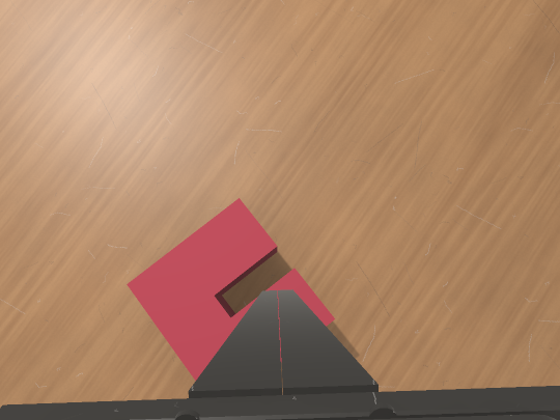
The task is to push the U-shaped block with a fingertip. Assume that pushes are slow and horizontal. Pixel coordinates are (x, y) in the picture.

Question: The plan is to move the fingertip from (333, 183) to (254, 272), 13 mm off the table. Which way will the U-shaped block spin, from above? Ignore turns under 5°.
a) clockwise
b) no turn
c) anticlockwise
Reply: b
